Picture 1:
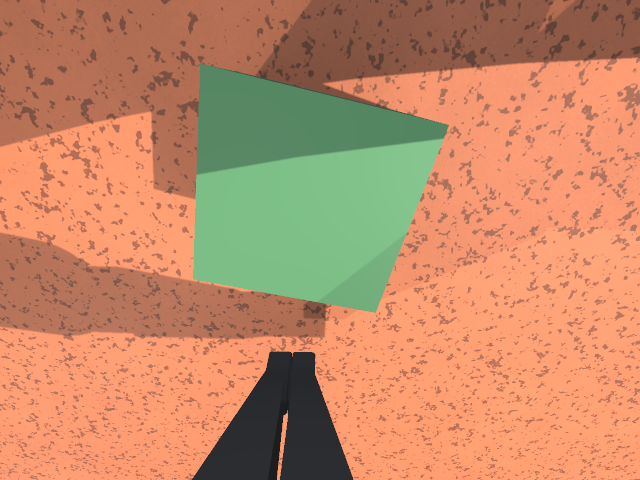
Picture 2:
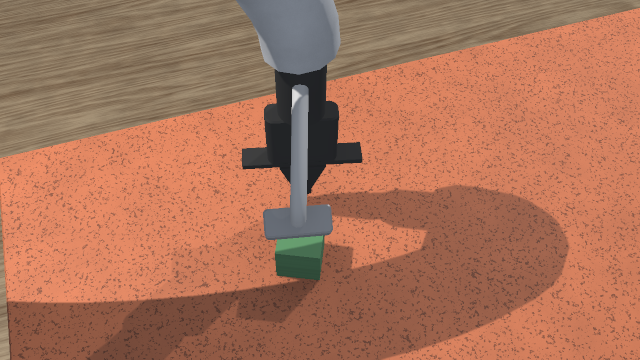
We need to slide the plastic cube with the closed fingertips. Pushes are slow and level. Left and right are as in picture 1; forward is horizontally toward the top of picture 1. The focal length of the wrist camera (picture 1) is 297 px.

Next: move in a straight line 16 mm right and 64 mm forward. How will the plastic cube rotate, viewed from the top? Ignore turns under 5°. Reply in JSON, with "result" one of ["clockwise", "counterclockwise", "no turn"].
{"result": "counterclockwise"}

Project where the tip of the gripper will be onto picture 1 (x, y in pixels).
[334, 208]

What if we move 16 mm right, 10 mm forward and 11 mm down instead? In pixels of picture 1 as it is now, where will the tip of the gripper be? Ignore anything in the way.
[331, 320]

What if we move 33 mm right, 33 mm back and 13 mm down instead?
[365, 385]

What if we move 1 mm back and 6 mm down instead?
[293, 348]

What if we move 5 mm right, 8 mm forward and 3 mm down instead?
[304, 338]

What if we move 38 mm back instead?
[295, 417]
